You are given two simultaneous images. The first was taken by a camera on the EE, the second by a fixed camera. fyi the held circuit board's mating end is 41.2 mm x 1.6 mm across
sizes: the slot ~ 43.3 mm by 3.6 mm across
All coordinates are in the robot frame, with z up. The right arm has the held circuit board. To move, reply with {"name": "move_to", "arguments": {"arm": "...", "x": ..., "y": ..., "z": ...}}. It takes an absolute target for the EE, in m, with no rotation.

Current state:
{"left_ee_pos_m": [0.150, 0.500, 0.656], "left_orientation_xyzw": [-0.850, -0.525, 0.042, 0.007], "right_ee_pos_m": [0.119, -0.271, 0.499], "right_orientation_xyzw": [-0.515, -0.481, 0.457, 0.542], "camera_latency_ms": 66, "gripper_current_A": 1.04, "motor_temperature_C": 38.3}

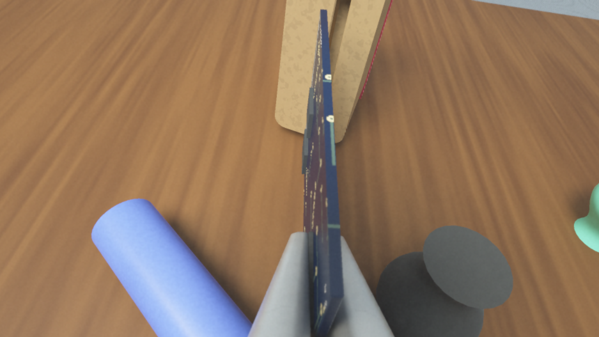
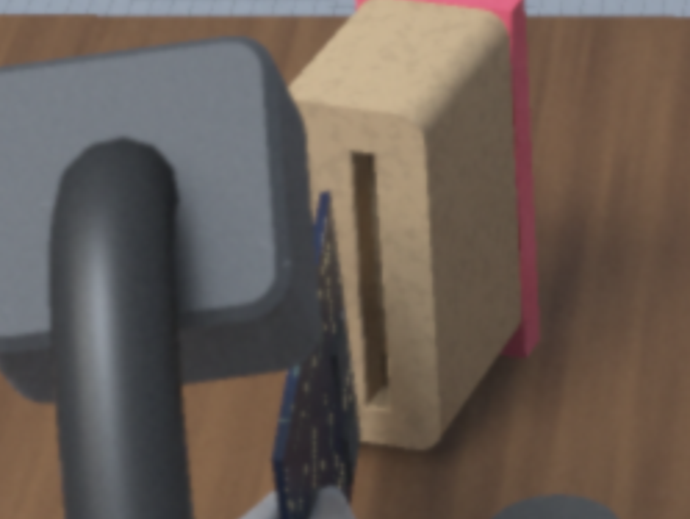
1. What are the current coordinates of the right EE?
[0.119, -0.271, 0.499]

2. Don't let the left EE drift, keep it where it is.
{"name": "move_to", "arguments": {"arm": "left", "x": 0.150, "y": 0.500, "z": 0.656}}
